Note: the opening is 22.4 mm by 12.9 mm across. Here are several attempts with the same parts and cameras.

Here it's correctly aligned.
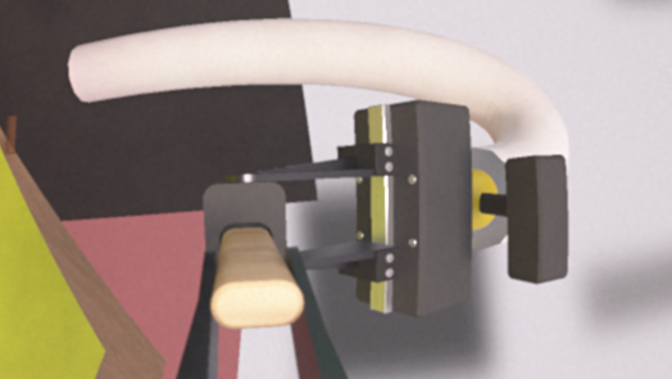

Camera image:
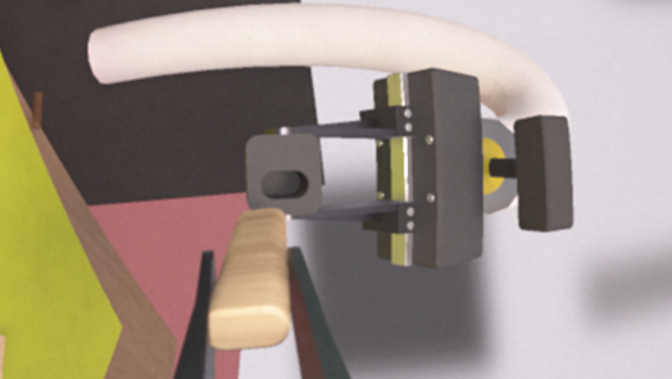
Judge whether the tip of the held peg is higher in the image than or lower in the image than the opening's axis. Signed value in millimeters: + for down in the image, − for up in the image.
13.8

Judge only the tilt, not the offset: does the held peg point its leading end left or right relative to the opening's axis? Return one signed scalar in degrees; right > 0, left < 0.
5.5

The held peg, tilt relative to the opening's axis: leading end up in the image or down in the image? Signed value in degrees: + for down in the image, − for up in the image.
-8.1

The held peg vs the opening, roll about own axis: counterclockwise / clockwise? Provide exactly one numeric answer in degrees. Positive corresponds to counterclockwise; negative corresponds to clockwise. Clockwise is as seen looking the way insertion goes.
5.4

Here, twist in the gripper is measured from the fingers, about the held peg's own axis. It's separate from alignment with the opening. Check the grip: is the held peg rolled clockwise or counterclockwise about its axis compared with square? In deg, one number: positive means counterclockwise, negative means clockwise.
5.8

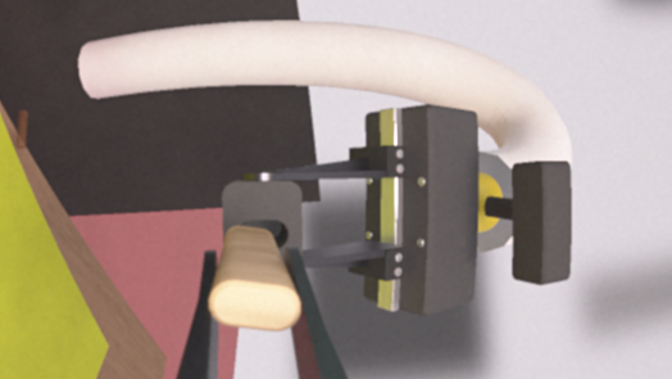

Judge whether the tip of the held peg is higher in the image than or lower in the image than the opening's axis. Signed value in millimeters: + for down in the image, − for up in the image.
0.1

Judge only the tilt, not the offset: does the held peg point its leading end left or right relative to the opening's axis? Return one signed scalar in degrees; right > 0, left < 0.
1.1

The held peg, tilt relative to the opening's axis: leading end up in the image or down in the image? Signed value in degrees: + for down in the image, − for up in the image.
-0.4

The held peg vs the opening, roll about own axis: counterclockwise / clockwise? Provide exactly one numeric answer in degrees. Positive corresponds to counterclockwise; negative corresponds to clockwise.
-8.8

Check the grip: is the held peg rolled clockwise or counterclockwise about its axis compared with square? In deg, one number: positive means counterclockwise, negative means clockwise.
-10.0

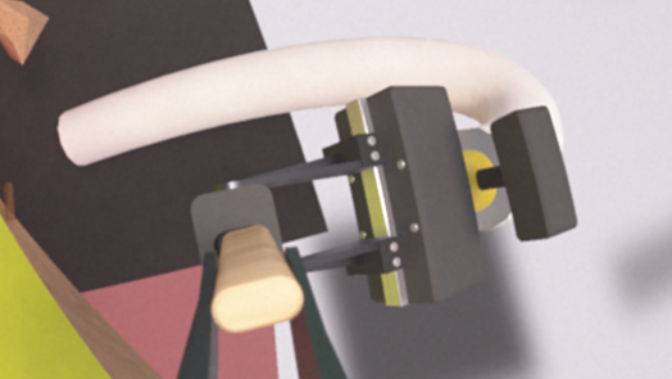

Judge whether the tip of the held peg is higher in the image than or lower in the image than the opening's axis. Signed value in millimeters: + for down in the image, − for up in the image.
-1.5

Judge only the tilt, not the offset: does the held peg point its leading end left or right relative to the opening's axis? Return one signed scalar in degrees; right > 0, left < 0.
-1.5

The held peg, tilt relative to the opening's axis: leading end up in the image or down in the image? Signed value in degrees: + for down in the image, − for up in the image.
-6.8

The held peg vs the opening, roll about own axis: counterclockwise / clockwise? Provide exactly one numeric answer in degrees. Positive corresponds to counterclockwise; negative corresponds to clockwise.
2.2

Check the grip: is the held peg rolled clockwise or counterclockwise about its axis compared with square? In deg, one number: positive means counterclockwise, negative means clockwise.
11.8

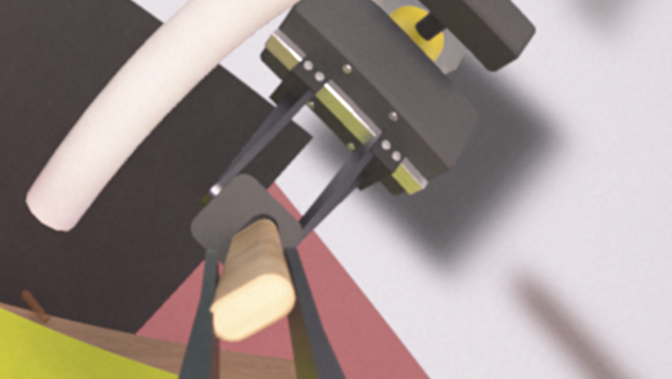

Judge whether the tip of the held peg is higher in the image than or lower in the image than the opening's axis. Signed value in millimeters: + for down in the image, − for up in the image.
-0.2

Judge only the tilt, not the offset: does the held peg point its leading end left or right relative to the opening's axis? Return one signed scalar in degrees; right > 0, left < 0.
2.2

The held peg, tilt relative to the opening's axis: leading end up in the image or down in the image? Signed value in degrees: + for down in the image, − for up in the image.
-1.0

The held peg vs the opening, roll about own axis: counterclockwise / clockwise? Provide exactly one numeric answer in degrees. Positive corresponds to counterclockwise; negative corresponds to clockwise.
-13.9

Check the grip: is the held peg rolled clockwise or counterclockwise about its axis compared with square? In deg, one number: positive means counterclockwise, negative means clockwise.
29.5

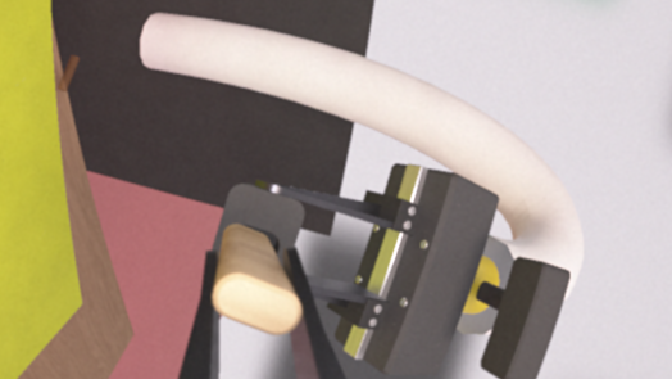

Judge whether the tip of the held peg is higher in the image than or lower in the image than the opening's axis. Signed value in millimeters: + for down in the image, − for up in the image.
-2.8

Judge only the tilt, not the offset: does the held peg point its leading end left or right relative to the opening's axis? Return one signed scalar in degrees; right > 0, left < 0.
-3.4

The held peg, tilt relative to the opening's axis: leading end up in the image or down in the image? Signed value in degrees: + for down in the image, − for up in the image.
-1.3

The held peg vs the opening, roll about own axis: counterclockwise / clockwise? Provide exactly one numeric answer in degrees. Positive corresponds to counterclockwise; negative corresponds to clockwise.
-5.4

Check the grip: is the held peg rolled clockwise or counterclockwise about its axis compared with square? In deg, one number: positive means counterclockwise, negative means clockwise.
-25.0

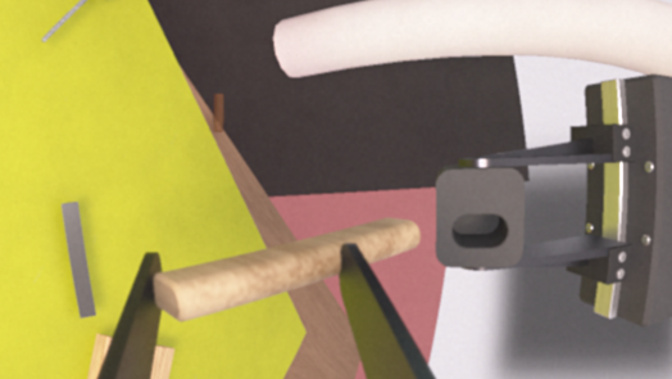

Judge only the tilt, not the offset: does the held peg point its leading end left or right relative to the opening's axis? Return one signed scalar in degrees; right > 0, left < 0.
33.5

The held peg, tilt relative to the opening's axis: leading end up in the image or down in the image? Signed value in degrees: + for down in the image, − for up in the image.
-4.4

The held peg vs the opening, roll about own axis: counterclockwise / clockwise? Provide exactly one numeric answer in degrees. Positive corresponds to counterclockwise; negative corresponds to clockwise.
0.0

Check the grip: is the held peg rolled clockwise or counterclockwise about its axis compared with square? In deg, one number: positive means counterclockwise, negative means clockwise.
4.3

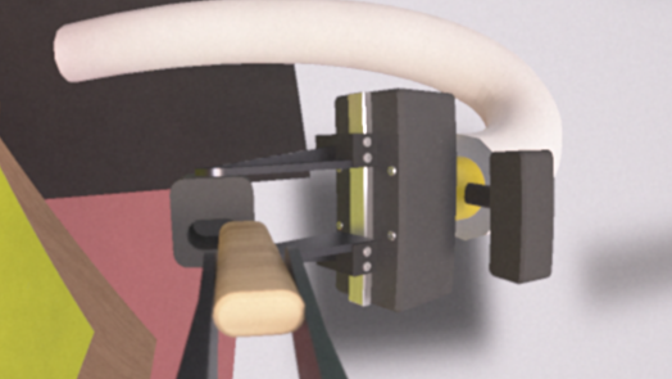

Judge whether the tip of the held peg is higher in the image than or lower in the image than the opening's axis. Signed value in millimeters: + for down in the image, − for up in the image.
-0.9

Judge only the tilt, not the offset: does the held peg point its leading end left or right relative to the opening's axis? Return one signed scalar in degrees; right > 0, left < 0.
-0.7

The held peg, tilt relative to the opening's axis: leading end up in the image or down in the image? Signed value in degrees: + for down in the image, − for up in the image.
0.3

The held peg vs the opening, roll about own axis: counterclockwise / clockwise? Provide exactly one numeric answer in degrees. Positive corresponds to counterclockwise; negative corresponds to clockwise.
0.0

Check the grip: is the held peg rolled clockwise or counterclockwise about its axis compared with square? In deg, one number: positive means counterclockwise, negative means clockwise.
0.0
